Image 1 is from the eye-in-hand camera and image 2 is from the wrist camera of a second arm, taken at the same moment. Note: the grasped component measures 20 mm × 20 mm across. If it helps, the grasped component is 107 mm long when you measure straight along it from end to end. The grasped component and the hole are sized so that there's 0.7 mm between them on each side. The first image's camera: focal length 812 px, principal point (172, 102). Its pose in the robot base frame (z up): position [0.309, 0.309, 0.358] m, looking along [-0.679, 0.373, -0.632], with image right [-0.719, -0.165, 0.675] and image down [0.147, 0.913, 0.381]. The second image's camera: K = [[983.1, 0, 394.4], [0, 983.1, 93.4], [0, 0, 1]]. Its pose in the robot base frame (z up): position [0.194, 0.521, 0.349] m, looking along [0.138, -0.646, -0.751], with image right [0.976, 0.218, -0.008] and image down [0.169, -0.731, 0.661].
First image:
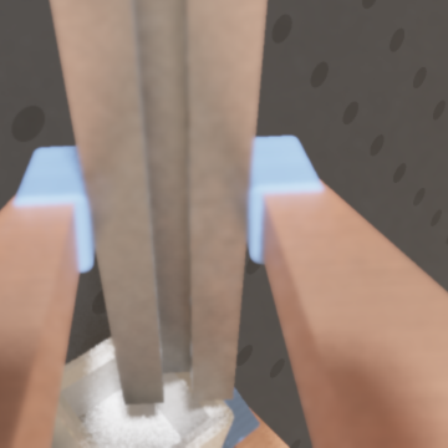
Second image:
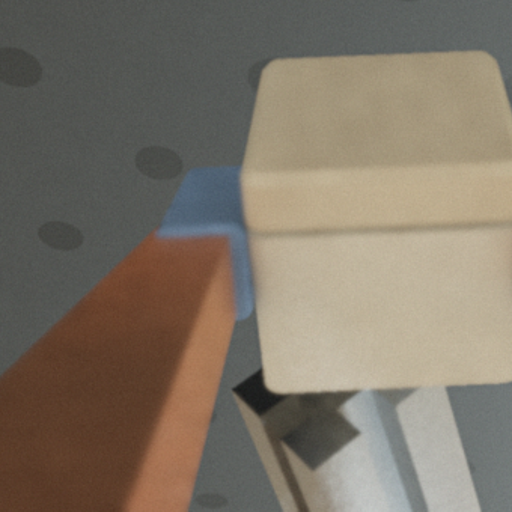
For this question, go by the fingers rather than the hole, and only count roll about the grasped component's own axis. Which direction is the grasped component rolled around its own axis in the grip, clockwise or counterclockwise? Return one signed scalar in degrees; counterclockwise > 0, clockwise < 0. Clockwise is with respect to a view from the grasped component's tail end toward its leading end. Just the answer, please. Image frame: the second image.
0
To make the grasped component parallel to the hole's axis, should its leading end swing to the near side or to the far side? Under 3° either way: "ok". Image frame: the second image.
ok
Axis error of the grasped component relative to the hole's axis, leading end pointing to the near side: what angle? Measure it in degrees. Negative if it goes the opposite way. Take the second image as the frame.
1
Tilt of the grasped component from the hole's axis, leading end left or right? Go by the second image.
left
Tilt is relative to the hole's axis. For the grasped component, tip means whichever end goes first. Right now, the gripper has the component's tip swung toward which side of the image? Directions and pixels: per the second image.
Left
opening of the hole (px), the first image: (136, 399)
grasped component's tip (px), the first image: (176, 350)
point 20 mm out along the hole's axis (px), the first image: (149, 346)
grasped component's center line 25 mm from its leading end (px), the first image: (173, 286)
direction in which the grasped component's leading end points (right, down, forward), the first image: [0.02, 0.66, 0.75]
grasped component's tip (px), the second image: (333, 380)
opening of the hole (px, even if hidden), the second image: (389, 306)
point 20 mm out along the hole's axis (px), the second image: (394, 425)
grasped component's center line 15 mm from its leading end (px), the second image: (361, 459)
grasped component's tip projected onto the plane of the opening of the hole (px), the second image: (327, 310)
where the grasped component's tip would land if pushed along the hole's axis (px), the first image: (167, 380)
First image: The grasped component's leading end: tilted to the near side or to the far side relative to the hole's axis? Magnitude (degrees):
far side, 8°
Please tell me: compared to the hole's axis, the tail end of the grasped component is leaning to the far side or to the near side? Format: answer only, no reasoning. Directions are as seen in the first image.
near side
